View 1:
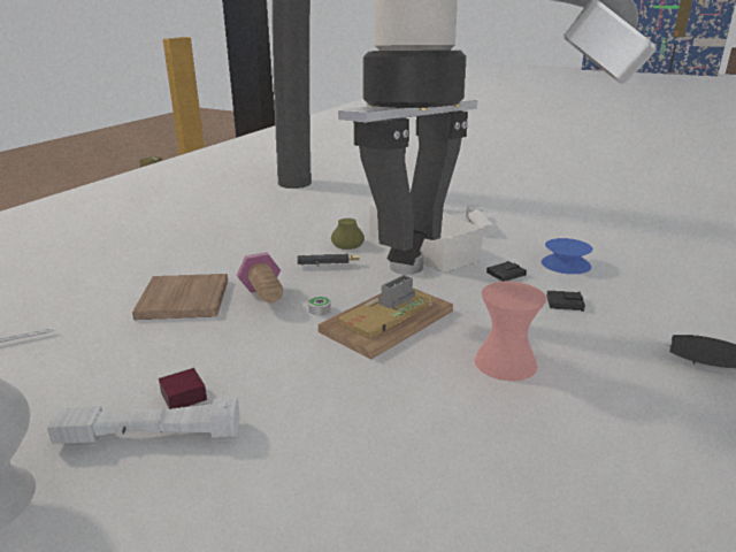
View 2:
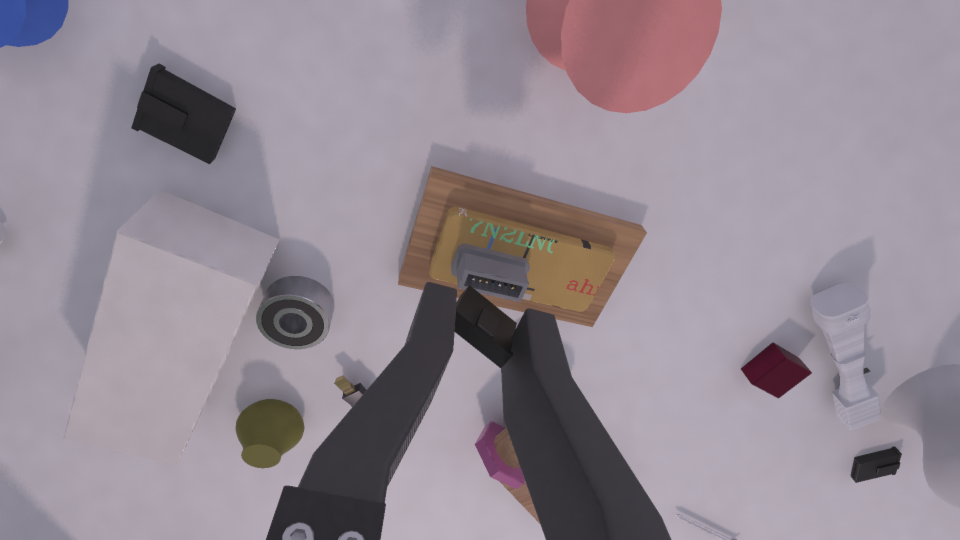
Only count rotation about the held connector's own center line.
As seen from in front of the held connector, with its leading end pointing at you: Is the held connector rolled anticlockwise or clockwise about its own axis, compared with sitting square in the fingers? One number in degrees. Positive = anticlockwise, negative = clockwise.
20
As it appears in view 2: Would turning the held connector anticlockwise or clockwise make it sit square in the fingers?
anticlockwise
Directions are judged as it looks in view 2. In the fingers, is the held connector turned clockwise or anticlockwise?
clockwise
